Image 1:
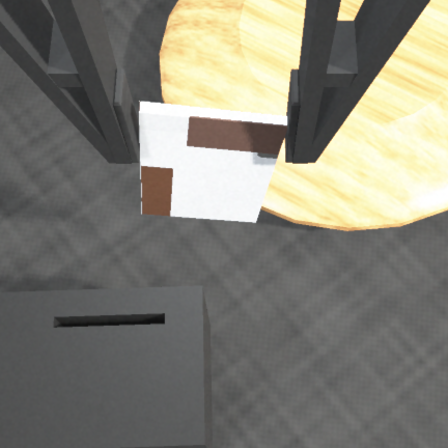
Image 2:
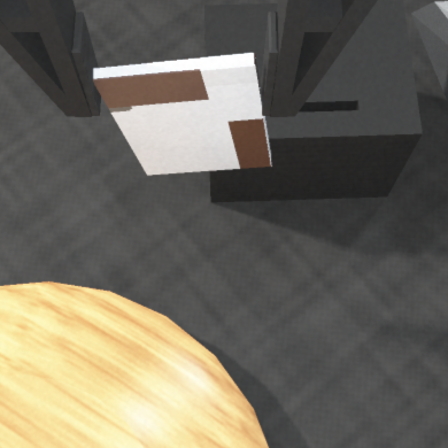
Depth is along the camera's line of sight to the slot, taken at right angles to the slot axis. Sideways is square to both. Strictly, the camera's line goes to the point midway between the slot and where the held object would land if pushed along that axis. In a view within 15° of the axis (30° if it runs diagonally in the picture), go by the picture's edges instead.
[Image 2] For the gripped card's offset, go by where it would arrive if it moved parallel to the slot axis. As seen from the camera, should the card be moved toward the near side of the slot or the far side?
far

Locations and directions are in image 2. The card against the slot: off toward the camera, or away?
toward the camera

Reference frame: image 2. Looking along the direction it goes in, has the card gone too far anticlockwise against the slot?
No

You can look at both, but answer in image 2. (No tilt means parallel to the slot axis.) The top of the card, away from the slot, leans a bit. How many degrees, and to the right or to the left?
8° to the left

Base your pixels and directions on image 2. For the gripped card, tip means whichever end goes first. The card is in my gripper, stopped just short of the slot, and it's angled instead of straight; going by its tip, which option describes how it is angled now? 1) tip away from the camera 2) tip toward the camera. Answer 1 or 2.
1

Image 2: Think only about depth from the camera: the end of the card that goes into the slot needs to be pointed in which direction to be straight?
Toward the camera

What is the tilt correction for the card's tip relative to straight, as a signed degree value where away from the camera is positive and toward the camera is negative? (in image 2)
-3°

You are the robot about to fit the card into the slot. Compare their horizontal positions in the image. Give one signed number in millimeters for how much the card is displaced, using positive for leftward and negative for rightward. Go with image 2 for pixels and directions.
+17.6 mm

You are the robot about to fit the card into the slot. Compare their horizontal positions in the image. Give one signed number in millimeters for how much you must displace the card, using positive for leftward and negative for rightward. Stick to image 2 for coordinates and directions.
-17.6 mm
